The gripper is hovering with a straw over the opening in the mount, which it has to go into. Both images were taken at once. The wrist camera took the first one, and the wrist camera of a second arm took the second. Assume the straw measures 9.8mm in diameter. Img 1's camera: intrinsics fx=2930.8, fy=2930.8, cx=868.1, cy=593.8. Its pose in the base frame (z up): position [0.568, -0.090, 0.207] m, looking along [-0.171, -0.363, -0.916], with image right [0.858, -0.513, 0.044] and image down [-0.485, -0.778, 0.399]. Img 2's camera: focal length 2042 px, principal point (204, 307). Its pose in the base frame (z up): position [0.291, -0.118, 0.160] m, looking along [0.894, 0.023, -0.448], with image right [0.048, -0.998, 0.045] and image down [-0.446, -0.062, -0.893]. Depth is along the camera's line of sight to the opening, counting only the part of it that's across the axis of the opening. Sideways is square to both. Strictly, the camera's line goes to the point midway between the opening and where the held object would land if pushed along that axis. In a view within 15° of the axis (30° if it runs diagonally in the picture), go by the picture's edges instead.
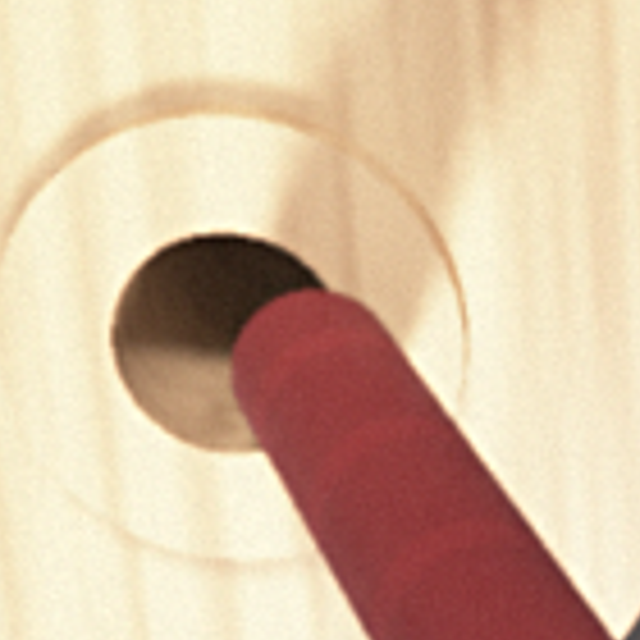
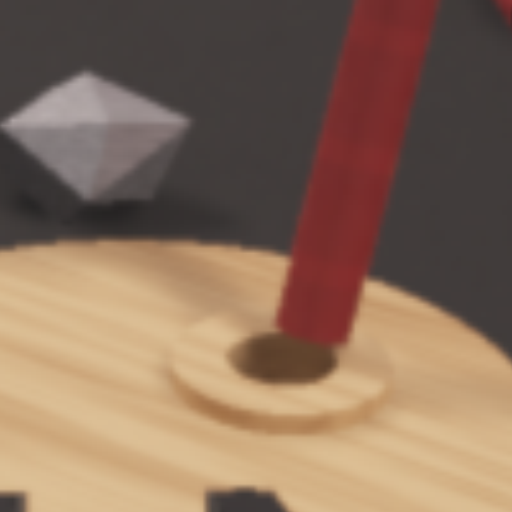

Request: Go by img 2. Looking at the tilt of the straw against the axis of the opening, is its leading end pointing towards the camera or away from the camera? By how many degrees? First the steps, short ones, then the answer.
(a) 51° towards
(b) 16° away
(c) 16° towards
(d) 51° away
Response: If it were straight, the straw would be seen about 63° from end-on
It's seen about 79° from end-on
Its tail end leans 79 - 63 = 16° away from the camera, so its leading end points towards the camera
=> c
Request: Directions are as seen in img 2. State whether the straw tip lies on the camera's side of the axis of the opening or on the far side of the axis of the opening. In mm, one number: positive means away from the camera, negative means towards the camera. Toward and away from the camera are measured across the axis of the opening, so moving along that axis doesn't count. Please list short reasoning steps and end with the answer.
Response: Img 2: leading end at (311, 334), opening at (281, 359)
Img 1: leading end at (313, 369), opening at (229, 344)
Let g be the gap along the axis, d the offset away from img 2's camera, and s the offset to the right in img 2
s ≈ 3.4 mm
In img 2 it looks 3.4 mm out along the axis: 0.88 g + 0.47 d = 3.4
In img 1 it looks -0.8 mm out along the axis: 0.36 g - 0.79 d + 0.49 s = -0.8
Solving: g = 1.8 mm, d = 3.9 mm
=> 3.9
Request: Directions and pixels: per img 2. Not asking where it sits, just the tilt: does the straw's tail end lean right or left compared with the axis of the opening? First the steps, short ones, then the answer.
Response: Leading end at (311, 334)
30 mm back along its center line: (371, 100)
If it were straight, that would be at (328, 109)
The difference has a component of 43.3 px right
At about 8.35 px/mm, that's 43.3 / 8.35 = 5.2 mm
Its tail end leans asin(5.2 / 30) = 10° that way, so its leading end points left
=> right
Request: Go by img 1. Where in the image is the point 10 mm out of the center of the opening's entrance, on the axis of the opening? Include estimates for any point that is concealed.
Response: (201, 402)
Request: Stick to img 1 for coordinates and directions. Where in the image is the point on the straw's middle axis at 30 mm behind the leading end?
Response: (437, 562)
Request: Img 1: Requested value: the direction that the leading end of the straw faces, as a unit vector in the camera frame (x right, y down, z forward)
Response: [-0.37, -0.39, 0.85]
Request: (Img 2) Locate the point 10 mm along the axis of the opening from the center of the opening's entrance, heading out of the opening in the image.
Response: (287, 286)
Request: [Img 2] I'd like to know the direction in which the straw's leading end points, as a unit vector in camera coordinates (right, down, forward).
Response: [-0.24, 0.95, 0.19]
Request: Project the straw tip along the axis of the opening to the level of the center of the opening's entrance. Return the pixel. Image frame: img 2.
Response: (310, 346)
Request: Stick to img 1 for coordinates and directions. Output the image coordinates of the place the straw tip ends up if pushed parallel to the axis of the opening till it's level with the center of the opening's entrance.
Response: (317, 360)
